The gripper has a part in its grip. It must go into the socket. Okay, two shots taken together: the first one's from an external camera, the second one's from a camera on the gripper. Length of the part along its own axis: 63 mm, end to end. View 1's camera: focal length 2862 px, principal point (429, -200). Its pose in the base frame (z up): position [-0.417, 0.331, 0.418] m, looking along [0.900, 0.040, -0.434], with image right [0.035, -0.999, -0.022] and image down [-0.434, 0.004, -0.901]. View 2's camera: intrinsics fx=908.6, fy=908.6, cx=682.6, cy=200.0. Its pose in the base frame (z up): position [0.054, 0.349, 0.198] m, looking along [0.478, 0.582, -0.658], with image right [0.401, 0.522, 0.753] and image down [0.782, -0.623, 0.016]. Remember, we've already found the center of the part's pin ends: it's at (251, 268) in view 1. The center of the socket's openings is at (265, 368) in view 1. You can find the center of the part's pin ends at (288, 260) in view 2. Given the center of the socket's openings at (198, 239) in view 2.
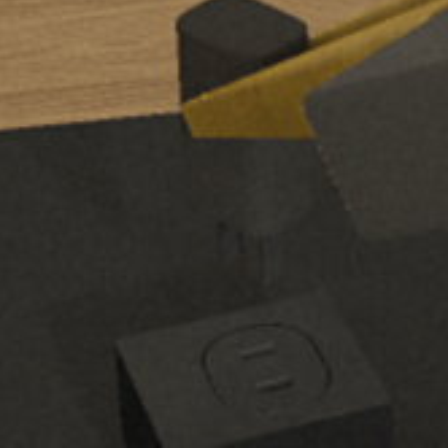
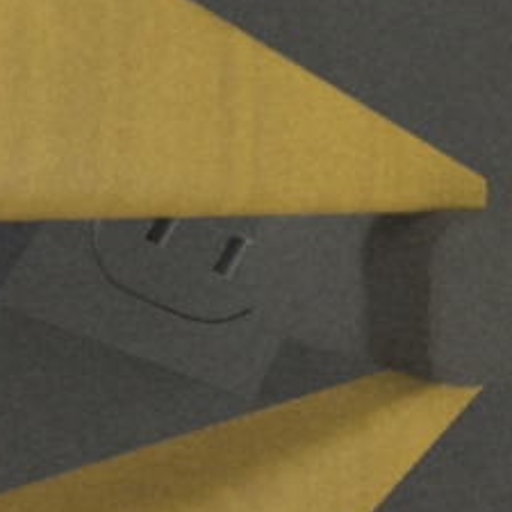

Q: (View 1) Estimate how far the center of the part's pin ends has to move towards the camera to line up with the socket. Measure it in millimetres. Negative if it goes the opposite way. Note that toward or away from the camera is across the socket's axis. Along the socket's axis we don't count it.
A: 6

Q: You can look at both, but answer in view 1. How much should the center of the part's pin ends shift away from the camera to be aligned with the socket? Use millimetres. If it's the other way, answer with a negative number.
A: -6

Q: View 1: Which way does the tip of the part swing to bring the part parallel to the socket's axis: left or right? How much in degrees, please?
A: right, 1°

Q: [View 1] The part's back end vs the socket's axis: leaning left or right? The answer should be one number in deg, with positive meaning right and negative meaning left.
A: 1

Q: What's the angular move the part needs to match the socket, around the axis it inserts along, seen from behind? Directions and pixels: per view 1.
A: 28 degrees clockwise

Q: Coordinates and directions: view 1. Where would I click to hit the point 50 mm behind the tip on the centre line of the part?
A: (243, 74)

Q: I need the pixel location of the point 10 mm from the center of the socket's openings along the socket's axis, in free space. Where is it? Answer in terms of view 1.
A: (263, 331)

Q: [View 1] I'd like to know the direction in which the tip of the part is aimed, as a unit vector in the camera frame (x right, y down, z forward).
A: [0.01, 0.90, 0.43]

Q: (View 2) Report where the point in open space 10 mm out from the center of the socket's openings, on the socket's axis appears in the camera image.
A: (222, 241)

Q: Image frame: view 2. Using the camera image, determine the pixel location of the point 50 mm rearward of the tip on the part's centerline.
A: (466, 287)

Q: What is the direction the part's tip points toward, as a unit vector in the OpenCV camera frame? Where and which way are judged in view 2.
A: [-0.75, -0.03, 0.66]

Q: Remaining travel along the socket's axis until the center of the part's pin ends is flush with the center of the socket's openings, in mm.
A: 23 mm

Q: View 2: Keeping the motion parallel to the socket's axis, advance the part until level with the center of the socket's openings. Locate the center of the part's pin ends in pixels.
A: (228, 252)

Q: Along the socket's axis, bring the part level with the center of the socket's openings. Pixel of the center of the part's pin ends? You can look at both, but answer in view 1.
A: (256, 353)

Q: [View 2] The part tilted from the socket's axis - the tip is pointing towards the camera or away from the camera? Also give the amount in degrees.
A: 0°

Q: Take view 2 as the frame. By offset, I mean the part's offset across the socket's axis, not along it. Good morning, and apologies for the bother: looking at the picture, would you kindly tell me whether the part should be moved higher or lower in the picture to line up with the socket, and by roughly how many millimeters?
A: Higher, by 2 mm
